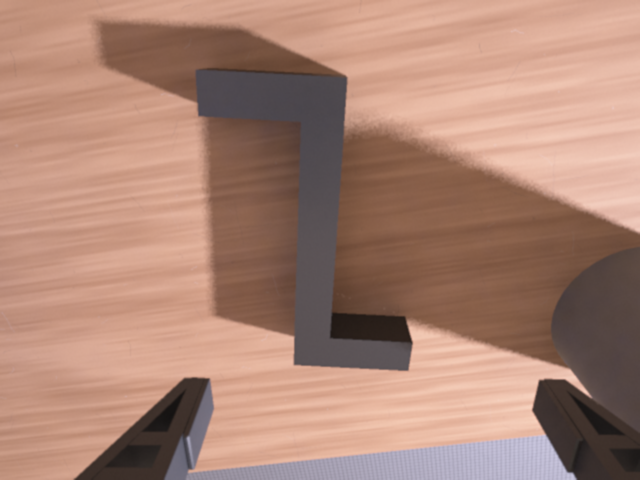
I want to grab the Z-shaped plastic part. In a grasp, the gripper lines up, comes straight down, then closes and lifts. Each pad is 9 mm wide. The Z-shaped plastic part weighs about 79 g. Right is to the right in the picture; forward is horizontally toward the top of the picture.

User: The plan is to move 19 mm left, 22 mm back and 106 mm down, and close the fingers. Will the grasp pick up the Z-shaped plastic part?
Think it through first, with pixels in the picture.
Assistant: Open fingertips: (231, 270) and (388, 269)
Their height above the table: 14 mm
Way in: clear.
The fingers overlap it by 10 mm from their tips.
Width at the pads: 17 mm
Once gripped, the pads press on it head-on.
Weight: about 79 g
Center of mass: (317, 231), 19 mm horizontally from the middle of where it's gripped
The pads can hold that.
Answer: Yes.
